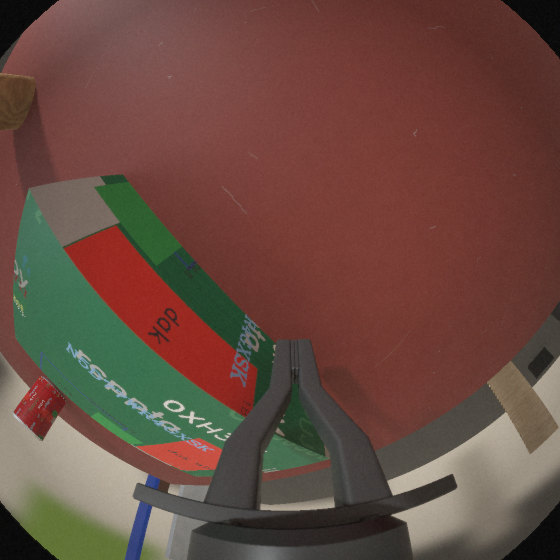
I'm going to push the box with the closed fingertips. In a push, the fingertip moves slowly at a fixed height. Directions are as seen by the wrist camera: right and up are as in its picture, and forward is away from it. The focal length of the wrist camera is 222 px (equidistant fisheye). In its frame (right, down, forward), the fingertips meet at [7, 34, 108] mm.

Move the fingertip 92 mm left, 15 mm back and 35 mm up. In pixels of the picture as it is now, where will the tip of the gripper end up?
[115, 277]

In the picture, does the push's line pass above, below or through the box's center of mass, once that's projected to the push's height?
Above it

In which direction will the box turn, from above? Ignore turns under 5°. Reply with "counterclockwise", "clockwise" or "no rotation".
counterclockwise
